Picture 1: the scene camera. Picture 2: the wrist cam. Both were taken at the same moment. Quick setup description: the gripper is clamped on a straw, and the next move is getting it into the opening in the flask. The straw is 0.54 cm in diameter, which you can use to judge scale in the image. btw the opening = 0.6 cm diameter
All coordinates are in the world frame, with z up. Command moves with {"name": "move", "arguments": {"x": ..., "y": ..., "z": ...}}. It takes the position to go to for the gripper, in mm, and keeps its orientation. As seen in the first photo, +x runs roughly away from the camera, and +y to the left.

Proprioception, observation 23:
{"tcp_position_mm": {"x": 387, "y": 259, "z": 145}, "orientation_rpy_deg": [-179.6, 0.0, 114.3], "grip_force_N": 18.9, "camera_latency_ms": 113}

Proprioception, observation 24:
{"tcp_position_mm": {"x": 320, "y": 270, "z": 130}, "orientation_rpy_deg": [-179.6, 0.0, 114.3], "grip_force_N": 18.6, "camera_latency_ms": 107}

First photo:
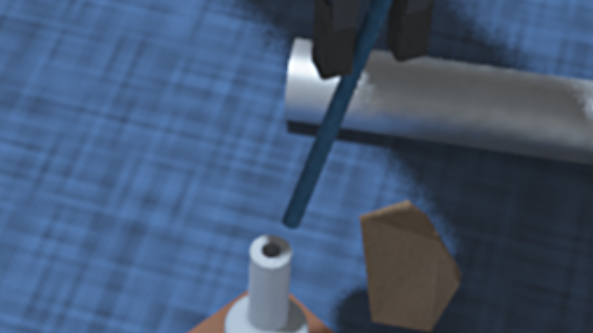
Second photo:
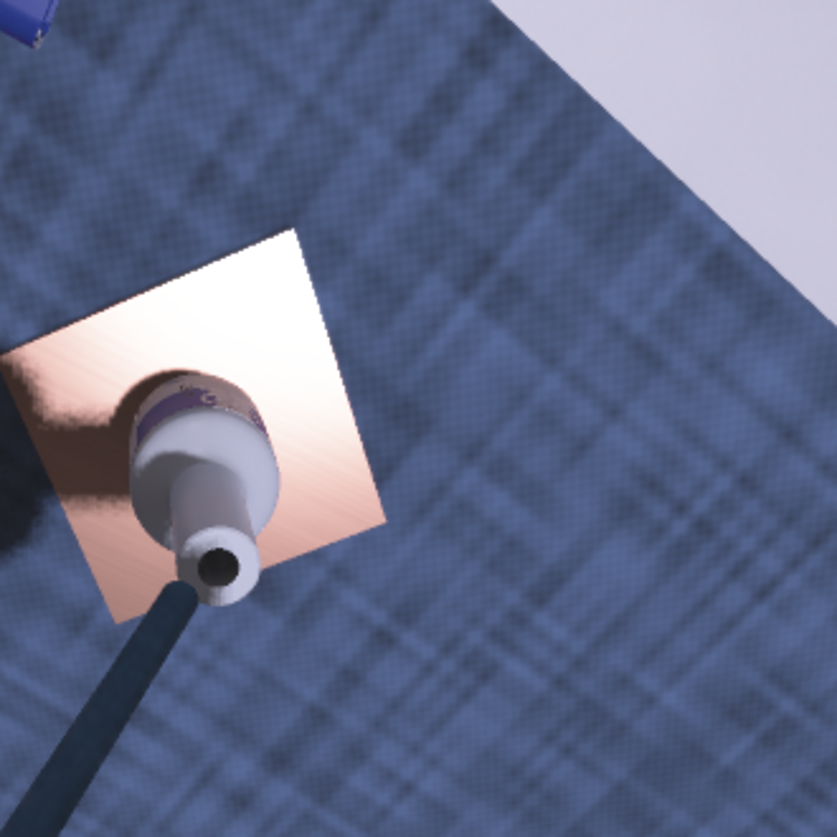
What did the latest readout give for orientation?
[-179.6, 0.0, 114.3]
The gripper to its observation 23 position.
{"name": "move", "arguments": {"x": 387, "y": 259, "z": 145}}
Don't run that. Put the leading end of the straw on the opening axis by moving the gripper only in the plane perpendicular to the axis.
{"name": "move", "arguments": {"x": 317, "y": 275, "z": 130}}
